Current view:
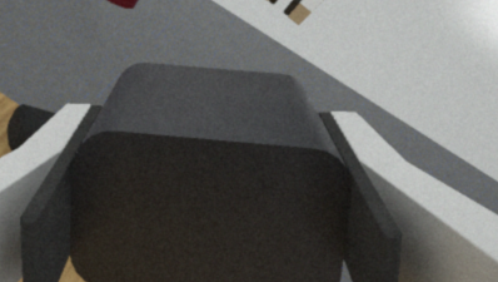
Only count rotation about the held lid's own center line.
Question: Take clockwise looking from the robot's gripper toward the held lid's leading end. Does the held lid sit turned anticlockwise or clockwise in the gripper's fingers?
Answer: clockwise
